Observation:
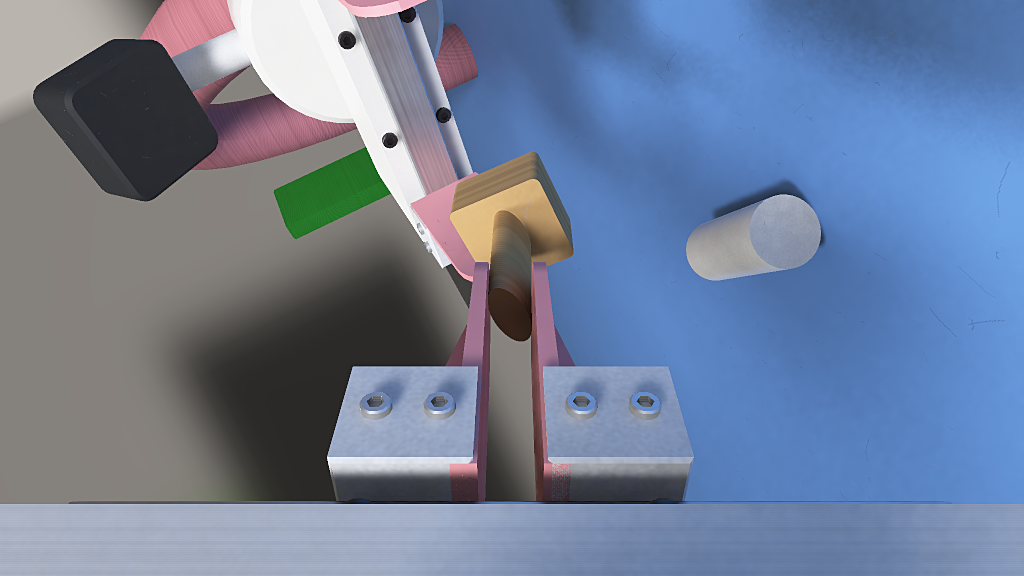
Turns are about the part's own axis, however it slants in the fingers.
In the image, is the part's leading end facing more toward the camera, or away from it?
away
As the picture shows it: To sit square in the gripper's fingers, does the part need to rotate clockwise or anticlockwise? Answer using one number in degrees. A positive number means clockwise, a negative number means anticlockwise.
26
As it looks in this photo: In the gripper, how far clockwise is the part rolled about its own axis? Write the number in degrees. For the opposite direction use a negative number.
-26
